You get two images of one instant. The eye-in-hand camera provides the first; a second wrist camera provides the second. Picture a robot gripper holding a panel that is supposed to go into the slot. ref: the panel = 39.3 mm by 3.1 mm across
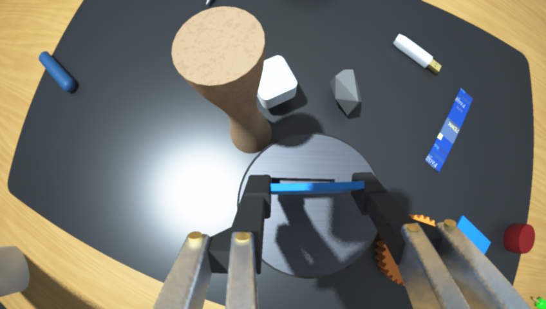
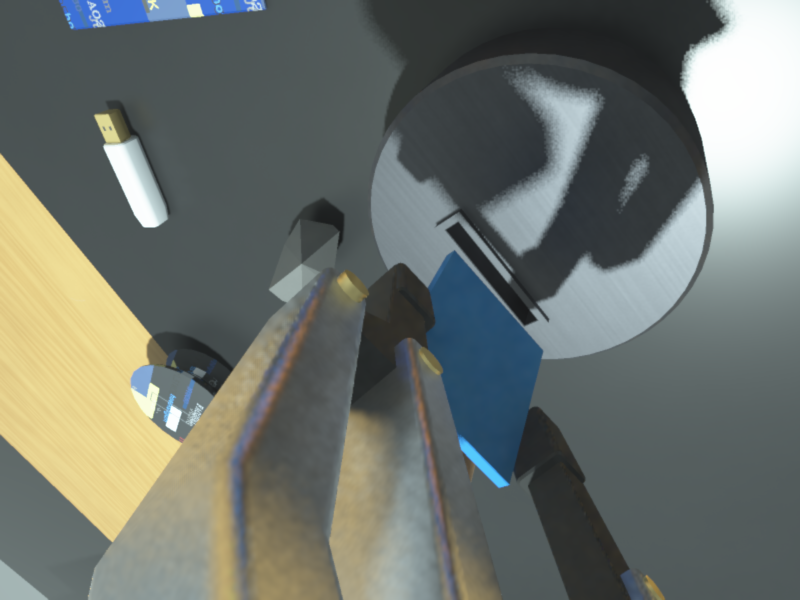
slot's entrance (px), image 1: (303, 182)
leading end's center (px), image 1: (305, 191)
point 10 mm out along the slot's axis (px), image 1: (304, 181)
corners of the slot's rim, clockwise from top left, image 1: (271, 177), (334, 179), (334, 187), (271, 185)
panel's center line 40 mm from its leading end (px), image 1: (316, 187)
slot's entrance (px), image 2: (492, 276)
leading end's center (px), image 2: (496, 303)
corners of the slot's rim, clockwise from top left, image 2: (445, 230), (458, 222), (537, 320), (524, 326)
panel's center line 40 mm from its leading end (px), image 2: (456, 404)
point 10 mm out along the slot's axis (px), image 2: (485, 294)
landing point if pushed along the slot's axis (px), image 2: (509, 267)
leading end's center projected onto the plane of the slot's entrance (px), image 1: (302, 192)
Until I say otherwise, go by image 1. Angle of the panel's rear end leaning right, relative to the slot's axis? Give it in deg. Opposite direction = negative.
1
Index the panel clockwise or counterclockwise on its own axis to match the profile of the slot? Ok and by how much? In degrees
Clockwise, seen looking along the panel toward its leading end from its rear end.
clockwise, 3 degrees
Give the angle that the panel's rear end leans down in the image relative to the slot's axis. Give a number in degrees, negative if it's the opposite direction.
0
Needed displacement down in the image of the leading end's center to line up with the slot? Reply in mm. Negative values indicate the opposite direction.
-6.5
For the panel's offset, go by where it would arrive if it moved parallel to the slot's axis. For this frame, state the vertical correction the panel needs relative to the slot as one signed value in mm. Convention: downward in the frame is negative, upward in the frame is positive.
+6.5 mm
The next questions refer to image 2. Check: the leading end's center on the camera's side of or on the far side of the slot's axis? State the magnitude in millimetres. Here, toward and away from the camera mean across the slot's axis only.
camera's side, 5.2 mm
